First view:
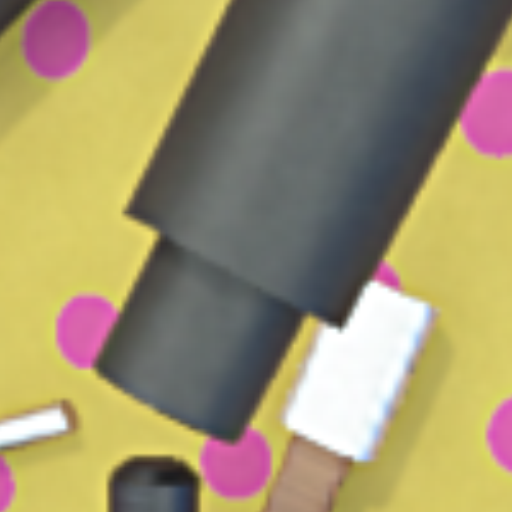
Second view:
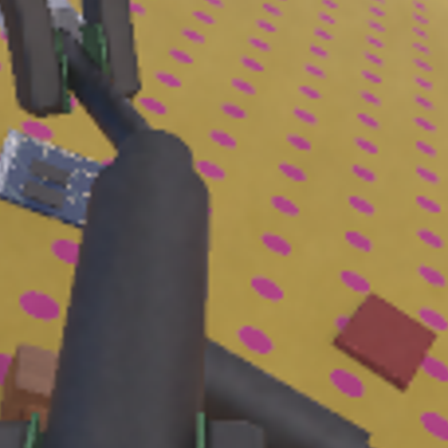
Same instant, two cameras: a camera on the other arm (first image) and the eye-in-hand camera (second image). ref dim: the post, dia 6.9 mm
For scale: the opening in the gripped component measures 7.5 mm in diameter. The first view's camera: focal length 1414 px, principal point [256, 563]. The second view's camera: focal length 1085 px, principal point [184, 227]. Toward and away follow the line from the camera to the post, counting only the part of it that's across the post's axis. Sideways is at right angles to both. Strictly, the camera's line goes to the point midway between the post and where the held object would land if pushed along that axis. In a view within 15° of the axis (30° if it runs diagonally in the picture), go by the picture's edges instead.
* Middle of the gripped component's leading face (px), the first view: [165, 406]
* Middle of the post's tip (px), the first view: [155, 462]
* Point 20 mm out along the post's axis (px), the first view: [162, 185]
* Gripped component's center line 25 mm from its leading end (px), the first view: [329, 90]
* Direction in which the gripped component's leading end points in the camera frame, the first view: [-0.47, 0.87, 0.17]
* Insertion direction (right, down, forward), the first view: [-0.05, 0.95, 0.30]
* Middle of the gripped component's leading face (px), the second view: [154, 161]
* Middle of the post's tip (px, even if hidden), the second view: [147, 156]
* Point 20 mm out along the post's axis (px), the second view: [199, 219]
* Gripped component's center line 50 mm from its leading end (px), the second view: [126, 405]
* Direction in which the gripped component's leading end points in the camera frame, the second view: [0.04, -0.62, 0.78]
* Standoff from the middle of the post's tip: 5 mm
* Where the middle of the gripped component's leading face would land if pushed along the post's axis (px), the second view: [143, 148]
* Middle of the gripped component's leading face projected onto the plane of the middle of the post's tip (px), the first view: [163, 467]
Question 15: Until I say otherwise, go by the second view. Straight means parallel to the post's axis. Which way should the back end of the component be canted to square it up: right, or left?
It should be canted right.
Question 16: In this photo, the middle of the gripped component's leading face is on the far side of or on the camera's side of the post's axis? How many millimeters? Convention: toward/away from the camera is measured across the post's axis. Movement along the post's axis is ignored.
Camera's side, 2 mm
